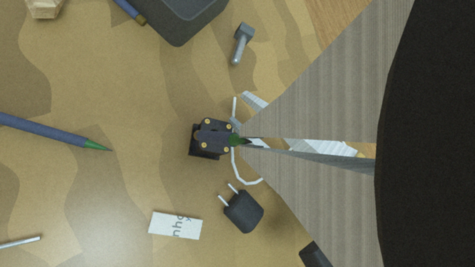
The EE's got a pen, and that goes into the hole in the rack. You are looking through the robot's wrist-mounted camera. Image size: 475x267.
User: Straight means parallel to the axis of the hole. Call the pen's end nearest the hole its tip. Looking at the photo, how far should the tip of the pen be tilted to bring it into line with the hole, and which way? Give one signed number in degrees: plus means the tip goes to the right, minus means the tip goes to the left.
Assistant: 3°
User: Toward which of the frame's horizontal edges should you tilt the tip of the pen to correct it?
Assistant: Toward the bottom edge
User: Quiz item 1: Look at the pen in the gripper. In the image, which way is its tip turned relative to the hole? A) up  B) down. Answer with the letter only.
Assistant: A
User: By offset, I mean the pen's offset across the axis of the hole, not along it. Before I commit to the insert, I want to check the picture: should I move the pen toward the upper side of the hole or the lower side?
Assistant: Move it toward the upper side in the picture.
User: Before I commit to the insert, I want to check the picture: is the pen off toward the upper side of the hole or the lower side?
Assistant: It's off toward the lower side in the picture.
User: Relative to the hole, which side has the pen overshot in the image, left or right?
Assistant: Left
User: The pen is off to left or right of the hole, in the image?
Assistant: Left
